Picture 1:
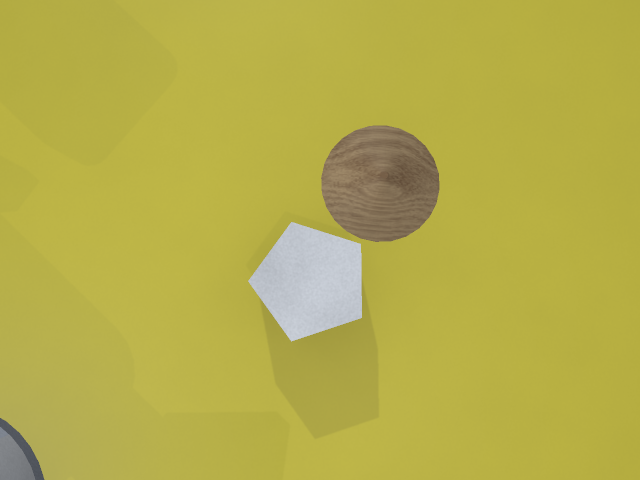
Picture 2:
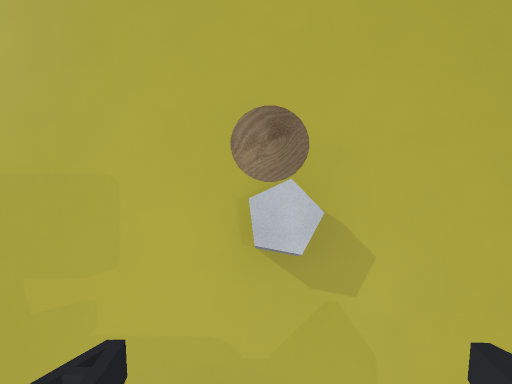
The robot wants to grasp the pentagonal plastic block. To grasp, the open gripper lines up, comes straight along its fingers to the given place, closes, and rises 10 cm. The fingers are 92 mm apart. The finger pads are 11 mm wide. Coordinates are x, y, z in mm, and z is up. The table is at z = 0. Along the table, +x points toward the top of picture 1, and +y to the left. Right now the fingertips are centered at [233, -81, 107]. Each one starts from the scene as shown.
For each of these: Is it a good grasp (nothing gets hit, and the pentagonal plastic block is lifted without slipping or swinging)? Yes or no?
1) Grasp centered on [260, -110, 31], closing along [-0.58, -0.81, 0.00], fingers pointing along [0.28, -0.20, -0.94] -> No
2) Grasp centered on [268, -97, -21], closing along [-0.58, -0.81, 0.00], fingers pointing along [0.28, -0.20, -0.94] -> No
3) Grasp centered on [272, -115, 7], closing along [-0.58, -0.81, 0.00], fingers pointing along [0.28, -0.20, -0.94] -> Yes
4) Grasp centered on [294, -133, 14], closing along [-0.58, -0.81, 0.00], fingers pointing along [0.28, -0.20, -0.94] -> No
